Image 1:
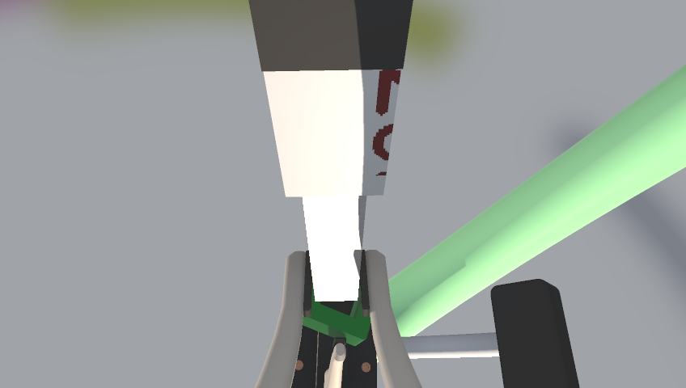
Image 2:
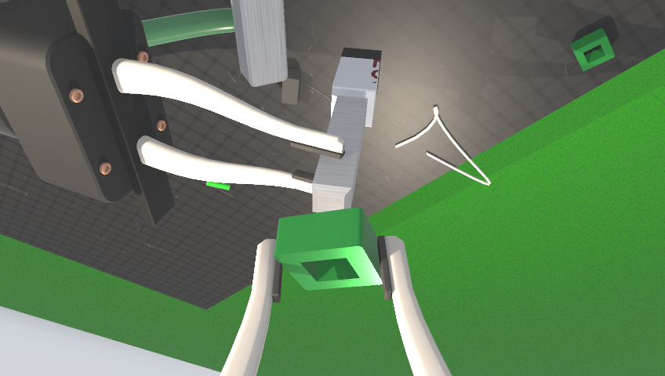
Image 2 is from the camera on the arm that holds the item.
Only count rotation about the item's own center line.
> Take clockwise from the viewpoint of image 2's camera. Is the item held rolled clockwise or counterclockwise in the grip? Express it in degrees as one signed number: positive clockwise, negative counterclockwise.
-18.1

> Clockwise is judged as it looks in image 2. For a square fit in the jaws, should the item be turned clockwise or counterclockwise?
Clockwise

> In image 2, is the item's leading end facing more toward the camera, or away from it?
Away

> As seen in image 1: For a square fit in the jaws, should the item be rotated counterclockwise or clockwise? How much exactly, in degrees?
Counterclockwise, 18.1°

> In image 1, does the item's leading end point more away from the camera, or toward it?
Toward
